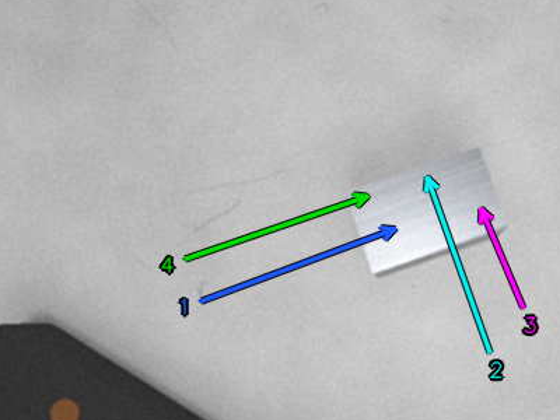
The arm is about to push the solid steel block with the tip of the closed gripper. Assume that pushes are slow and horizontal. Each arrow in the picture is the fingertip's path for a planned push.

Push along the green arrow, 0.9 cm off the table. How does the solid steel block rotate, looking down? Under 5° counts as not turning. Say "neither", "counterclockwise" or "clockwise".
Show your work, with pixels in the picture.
The push goes from [186, 258] to [367, 196].
In the picture, it goes mostly right.
The center of mass is at [426, 216].
The push's line passes above the center of mass.
Pushing right, above the center of mass, turns it clockwise.
Answer: clockwise
